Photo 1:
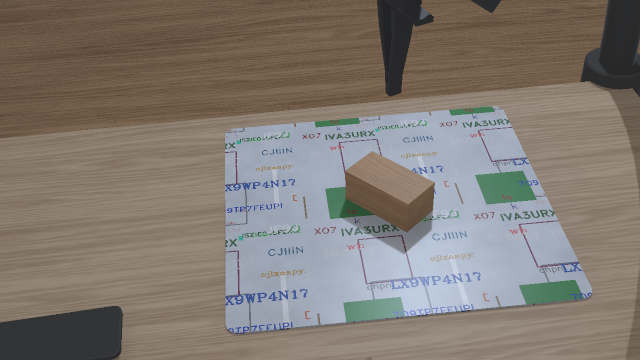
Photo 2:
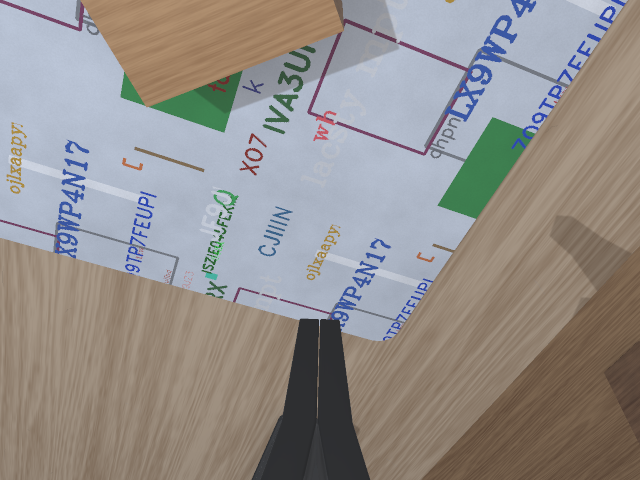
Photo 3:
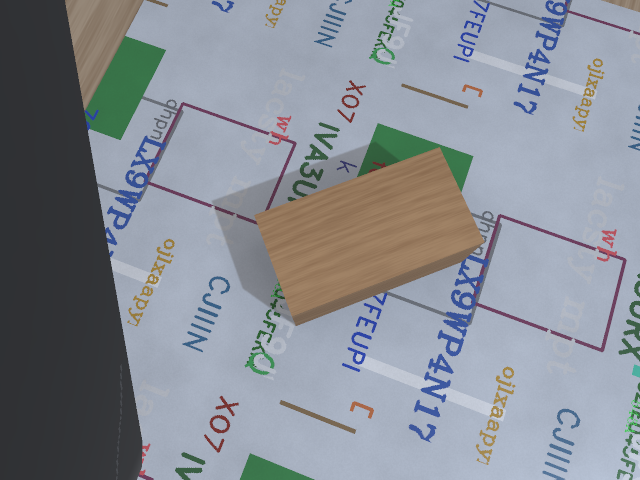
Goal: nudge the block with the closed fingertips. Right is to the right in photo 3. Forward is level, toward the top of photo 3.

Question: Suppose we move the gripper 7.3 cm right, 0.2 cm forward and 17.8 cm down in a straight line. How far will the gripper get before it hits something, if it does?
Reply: About 16.8 cm
